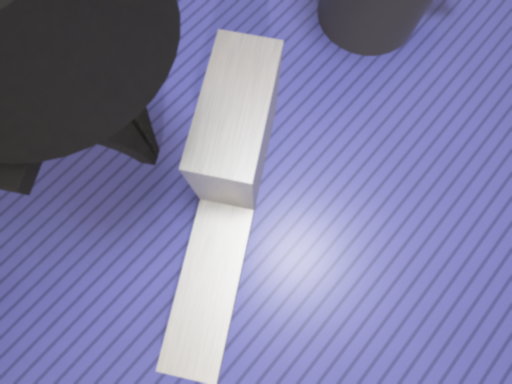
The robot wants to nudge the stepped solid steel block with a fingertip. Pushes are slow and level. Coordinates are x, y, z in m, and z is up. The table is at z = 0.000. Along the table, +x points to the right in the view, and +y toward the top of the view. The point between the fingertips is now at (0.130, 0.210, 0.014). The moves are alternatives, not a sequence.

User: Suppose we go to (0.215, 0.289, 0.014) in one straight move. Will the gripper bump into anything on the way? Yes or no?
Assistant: Yes

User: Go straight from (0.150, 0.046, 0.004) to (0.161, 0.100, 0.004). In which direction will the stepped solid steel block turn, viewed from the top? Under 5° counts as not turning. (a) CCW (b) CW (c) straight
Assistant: c

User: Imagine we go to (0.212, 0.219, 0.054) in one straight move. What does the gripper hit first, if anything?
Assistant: The stepped solid steel block

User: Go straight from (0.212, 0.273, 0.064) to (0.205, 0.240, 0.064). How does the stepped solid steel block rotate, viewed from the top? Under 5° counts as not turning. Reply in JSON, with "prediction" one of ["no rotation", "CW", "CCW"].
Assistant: {"prediction": "no rotation"}

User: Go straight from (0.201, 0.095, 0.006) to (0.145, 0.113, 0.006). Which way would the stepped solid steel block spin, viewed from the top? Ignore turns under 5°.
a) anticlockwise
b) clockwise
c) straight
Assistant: b

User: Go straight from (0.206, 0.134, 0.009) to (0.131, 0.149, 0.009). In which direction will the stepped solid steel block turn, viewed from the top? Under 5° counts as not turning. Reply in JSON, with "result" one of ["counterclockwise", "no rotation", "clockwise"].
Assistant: {"result": "clockwise"}
